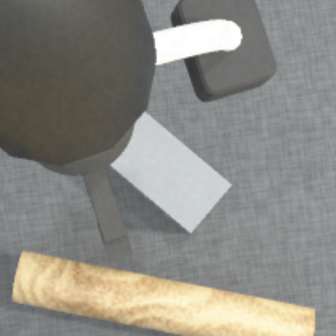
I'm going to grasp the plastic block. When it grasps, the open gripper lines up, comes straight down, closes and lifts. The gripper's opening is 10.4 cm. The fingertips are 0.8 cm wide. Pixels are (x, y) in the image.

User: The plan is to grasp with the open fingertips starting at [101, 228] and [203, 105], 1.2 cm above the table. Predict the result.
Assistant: It's held firmly, and lifts cleanly.
